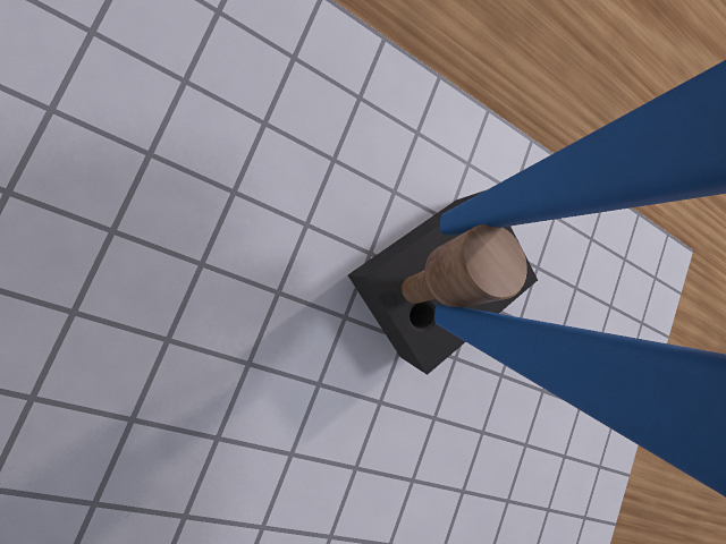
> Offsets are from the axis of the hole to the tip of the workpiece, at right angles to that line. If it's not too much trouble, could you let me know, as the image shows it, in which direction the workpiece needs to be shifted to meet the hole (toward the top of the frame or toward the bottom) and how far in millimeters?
Toward the bottom of the frame, 8.8 mm

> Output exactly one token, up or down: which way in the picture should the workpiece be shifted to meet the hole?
down

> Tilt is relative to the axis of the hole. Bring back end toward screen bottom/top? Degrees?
Toward screen bottom, 13°

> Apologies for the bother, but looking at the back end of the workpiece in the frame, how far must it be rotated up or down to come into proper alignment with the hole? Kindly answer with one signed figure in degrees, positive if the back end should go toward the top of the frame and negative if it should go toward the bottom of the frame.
-13°

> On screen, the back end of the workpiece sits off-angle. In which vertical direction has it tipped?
Up

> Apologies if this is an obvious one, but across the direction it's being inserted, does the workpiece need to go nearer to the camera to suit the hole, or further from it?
further

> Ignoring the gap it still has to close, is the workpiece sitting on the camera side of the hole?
Yes

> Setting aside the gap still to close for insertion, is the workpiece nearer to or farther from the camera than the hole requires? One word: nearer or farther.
nearer
